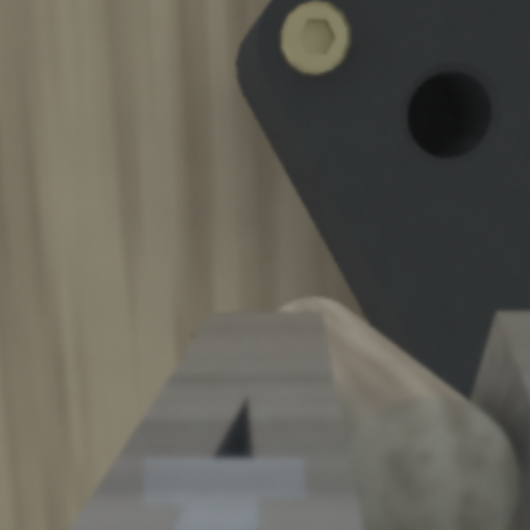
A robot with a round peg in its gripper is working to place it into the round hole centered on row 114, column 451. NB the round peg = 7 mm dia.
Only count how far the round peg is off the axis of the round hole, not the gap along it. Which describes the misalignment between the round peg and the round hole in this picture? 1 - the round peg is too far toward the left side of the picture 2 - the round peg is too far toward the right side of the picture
1
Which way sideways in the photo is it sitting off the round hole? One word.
left
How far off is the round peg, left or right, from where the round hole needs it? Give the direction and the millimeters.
17.8 mm left
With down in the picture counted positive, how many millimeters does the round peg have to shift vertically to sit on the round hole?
-16.0 mm
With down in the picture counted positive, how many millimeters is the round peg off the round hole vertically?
16.0 mm
